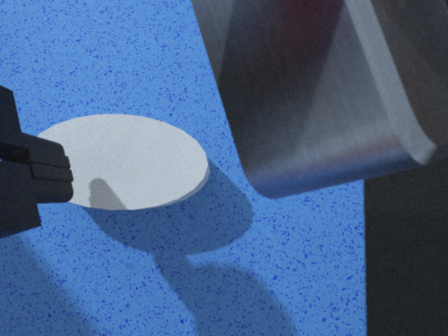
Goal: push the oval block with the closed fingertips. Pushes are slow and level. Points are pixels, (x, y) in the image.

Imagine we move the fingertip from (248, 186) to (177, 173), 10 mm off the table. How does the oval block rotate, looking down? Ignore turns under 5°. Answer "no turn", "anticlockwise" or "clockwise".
no turn
